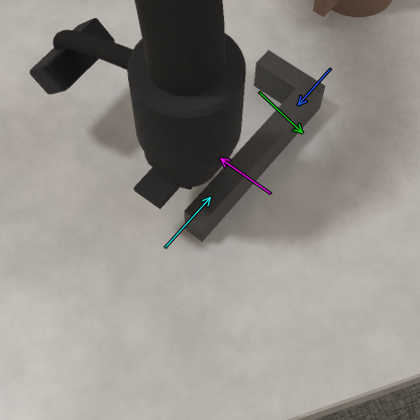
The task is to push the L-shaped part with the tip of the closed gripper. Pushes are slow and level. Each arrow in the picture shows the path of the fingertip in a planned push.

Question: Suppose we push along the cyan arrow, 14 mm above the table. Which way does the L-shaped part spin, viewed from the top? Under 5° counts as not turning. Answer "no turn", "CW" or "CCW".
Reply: no turn
